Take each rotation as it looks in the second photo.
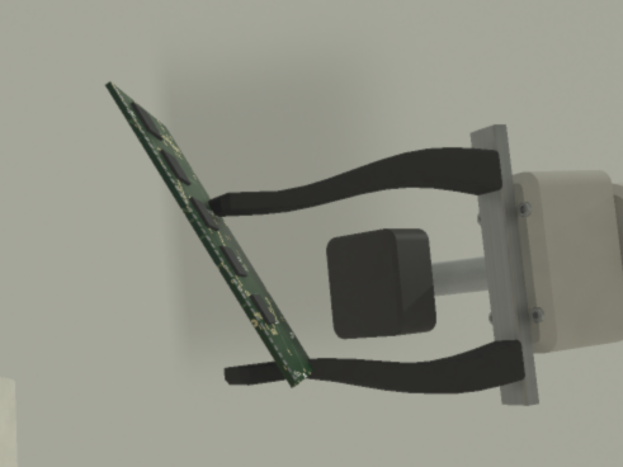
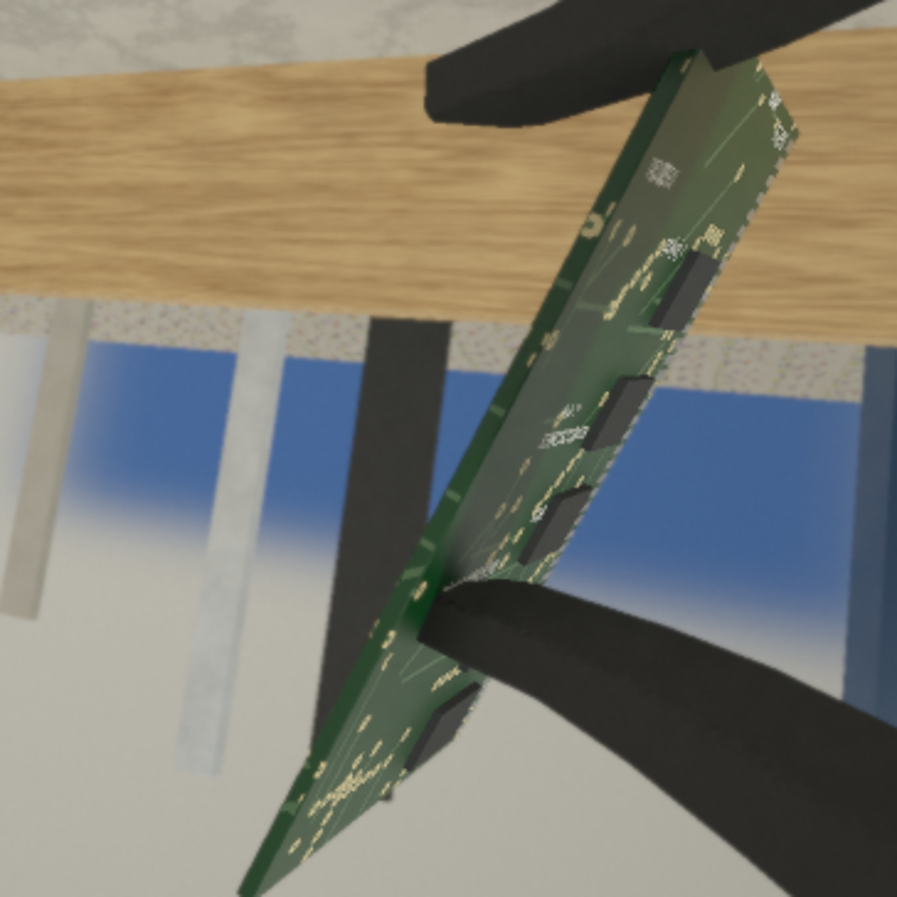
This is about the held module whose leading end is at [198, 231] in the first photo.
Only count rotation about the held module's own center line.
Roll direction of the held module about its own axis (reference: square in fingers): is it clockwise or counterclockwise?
clockwise

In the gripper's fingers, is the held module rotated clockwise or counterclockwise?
clockwise

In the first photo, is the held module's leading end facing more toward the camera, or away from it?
toward
